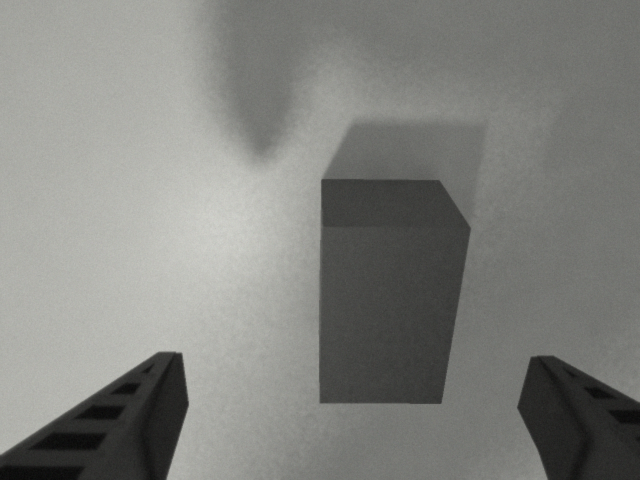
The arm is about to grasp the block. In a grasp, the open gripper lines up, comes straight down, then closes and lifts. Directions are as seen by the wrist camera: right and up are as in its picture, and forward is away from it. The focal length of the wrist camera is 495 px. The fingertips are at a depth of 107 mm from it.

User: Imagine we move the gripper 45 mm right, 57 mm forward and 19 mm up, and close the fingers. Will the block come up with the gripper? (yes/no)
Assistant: no

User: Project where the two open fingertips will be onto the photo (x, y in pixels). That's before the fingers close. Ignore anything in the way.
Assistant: (367, 273) and (586, 276)
